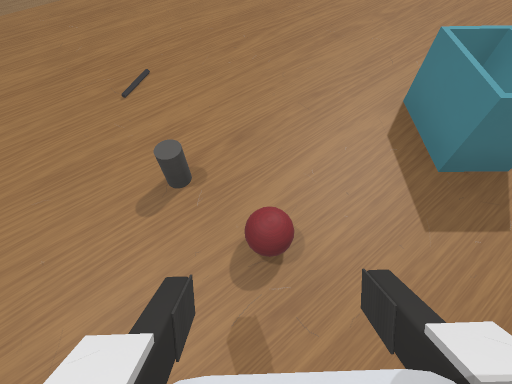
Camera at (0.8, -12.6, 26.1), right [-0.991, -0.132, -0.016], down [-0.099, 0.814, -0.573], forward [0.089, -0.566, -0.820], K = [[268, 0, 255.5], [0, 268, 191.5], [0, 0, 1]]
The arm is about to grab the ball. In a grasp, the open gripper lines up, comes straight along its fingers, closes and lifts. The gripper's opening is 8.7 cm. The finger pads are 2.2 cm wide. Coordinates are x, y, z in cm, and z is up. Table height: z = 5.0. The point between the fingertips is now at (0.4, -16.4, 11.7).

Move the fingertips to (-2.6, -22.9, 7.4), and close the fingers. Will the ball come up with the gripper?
No.
